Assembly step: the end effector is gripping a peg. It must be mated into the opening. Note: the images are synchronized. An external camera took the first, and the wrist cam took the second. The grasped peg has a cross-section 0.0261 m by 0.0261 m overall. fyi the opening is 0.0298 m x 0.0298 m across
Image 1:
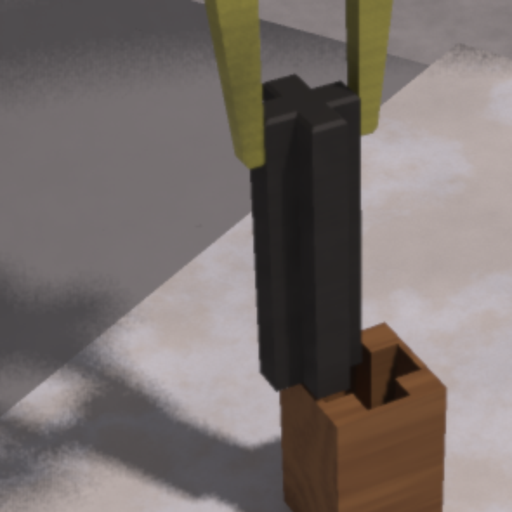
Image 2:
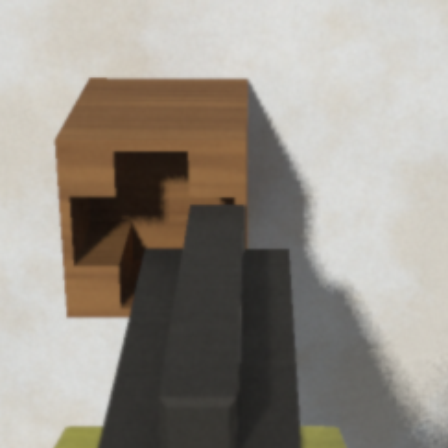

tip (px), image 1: (310, 370)
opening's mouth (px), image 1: (361, 372)
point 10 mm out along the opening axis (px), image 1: (361, 343)
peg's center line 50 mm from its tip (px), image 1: (307, 214)
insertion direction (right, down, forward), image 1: [-0.02, 0.74, 0.68]
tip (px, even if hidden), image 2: (217, 271)
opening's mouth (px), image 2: (153, 232)
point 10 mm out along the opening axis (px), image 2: (149, 250)
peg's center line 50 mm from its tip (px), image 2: (208, 385)
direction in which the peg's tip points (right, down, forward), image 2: [0.00, -0.45, 0.89]
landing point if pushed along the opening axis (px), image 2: (217, 271)
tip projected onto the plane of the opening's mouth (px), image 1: (310, 370)
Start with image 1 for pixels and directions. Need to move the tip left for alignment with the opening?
no
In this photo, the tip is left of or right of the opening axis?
left
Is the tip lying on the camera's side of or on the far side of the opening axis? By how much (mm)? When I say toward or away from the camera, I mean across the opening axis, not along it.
far side, 1.1 mm
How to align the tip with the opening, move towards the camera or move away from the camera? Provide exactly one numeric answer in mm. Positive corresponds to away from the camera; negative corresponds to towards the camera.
-1.1
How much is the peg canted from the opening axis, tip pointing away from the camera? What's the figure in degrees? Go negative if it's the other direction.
0
